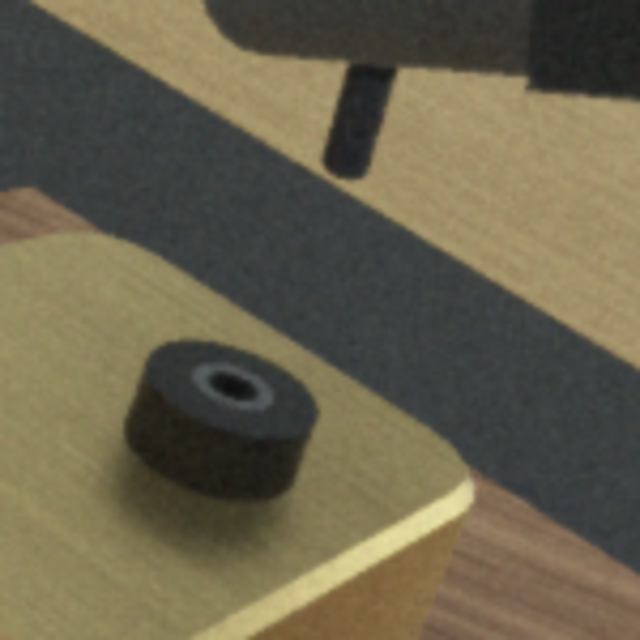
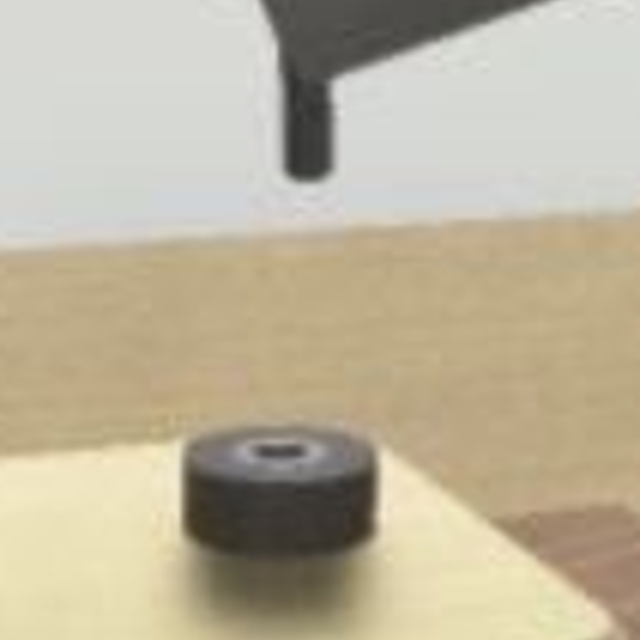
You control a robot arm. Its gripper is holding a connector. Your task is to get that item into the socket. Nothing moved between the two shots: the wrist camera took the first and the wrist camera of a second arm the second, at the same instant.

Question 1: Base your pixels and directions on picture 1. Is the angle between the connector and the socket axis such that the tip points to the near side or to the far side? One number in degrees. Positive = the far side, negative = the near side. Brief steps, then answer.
If it were straight, the connector would be seen about 72° from end-on
It's seen about 71° from end-on
Its rear end leans 72 - 71 = 1° to the near side, so its tip points to the far side
Answer: 1
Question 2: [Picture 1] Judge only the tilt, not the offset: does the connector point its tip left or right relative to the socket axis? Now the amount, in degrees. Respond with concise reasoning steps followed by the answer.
Tip at [342, 173]
10 mm back along its center line: [379, 42]
If it were straight, that would be at [390, 45]
The difference has a component of 10.6 px left
At about 14.35 px/mm, that's 10.6 / 14.35 = 0.7 mm
Its rear end leans asin(0.7 / 10) = 4° that way, so its tip points right
Answer: 4 deg right
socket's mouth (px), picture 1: [233, 387]
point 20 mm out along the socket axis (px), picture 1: [323, 142]
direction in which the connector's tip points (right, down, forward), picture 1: [-0.27, 0.94, 0.22]
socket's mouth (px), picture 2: [280, 453]
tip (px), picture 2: [309, 178]
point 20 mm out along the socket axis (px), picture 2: [282, 158]
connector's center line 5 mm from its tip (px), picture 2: [306, 104]
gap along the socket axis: 18.5 mm
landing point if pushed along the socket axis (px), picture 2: [306, 448]
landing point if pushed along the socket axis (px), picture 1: [258, 399]
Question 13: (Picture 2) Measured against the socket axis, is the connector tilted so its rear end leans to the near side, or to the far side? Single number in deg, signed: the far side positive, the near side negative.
-4
